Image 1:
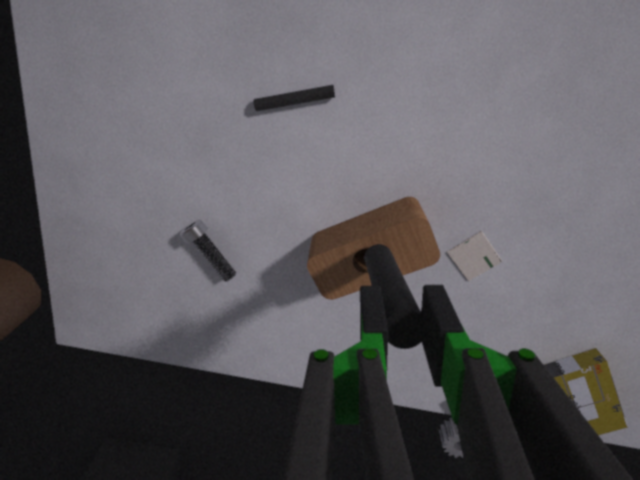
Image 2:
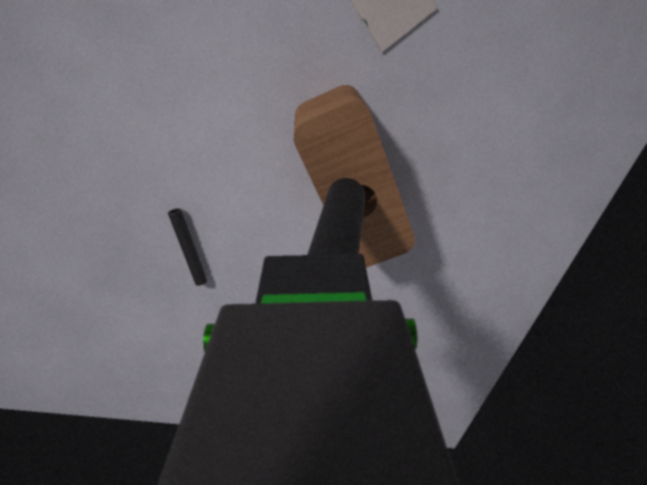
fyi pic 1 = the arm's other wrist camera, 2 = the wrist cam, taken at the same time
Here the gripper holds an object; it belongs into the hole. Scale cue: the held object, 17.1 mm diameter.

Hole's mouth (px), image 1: (366, 261)
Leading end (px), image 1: (378, 257)
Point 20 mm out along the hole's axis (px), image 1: (368, 277)
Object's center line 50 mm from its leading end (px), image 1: (389, 287)
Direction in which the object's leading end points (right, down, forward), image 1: [0.03, -0.26, 0.96]
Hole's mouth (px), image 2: (358, 202)
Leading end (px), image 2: (346, 195)
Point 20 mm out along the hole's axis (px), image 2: (364, 221)
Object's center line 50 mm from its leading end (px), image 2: (334, 251)
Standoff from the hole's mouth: 8 mm
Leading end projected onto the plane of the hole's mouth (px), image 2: (344, 189)
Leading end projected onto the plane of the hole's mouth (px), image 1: (377, 251)

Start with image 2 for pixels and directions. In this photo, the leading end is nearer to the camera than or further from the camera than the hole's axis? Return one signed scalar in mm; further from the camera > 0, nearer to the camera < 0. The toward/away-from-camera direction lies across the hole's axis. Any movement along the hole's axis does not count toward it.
-8

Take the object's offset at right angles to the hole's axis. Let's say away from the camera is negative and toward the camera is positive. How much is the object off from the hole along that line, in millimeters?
+8 mm

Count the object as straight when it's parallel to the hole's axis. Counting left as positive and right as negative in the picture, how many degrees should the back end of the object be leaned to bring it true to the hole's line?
-9.5°

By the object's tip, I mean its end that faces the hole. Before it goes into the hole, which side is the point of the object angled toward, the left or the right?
It's angled toward the right.

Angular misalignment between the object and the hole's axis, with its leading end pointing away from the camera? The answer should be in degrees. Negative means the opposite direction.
+4.4
